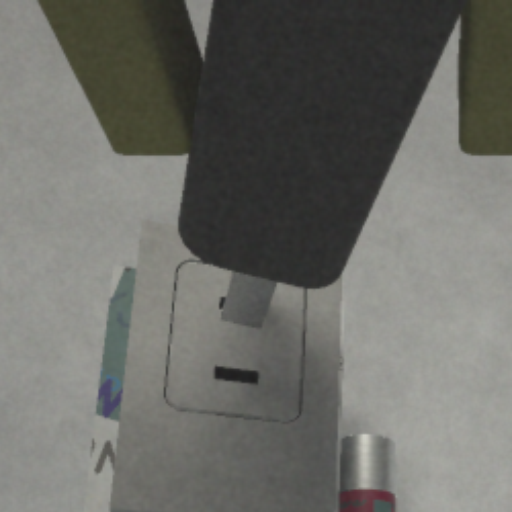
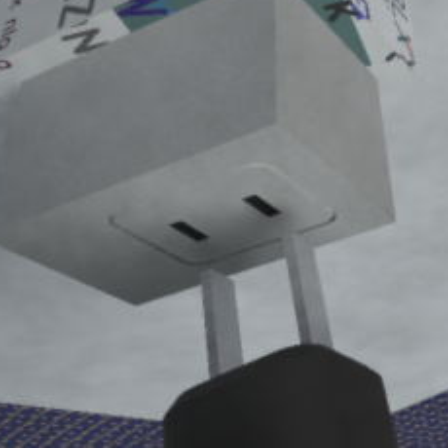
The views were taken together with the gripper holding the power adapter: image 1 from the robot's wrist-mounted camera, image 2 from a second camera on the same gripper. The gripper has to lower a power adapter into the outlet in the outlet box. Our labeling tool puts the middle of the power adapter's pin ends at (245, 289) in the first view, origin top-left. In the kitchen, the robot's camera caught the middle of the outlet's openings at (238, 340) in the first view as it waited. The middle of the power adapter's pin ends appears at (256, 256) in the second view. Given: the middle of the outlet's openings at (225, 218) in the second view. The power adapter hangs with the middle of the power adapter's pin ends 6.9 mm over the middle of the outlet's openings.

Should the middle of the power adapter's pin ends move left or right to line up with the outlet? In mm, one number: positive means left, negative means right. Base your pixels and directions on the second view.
+4.5
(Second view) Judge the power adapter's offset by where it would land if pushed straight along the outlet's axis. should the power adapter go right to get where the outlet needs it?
no
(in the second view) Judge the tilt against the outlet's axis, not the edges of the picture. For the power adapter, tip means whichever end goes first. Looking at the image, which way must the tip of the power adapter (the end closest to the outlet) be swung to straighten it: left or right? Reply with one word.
right
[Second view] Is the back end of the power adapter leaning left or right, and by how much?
Right, 8°
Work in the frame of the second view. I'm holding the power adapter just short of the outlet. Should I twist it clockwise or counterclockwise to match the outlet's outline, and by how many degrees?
Counterclockwise, 3 degrees.
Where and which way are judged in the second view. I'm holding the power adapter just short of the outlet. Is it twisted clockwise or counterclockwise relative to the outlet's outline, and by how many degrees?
Clockwise, 3 degrees.
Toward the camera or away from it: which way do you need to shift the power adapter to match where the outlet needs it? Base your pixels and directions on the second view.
Away
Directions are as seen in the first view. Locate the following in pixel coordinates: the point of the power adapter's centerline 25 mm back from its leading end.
(278, 175)
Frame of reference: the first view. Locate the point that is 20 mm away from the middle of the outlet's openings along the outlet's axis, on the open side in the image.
(252, 277)
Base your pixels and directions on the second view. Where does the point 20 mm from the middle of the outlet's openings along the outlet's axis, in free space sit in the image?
(219, 372)
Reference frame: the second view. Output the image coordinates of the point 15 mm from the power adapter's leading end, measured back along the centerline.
(274, 376)
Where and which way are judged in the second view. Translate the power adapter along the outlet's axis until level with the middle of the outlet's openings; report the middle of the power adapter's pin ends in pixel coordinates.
(256, 207)
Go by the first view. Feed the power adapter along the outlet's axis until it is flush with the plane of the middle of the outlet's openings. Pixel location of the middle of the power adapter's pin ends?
(240, 310)
